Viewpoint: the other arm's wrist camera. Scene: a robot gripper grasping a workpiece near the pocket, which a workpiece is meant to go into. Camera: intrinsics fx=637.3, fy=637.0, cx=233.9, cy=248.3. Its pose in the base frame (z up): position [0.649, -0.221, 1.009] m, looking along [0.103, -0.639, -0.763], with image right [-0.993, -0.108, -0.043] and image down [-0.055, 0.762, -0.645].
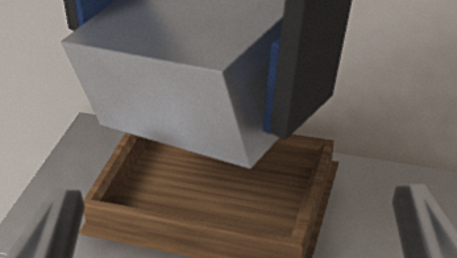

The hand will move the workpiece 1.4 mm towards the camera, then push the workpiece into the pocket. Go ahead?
Not yet. Swing the workpiece's upper end 11 degrees right and 5 degrees towards the camera, pivoting on its bottom. Turn it 20 degrees counterclockwise, as seen from its upper end. Then make that move, and push it straight in.

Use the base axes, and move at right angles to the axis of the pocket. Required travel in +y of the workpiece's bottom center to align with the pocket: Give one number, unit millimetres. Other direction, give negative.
1.5

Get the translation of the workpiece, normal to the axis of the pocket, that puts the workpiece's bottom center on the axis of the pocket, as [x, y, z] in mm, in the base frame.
[0.4, 1.5, 0.0]

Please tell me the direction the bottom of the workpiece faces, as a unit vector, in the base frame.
[-0.21, 0.04, -0.98]
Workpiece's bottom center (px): (208, 107)
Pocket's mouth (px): (211, 170)
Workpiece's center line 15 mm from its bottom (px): (192, 59)
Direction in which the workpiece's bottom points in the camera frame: [0.24, 0.67, 0.70]
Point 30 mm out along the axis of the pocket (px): (203, 87)

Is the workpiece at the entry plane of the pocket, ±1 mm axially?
No
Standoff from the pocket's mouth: 22.2 mm
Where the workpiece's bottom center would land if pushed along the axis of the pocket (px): (213, 167)
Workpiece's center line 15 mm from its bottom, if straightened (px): (203, 60)
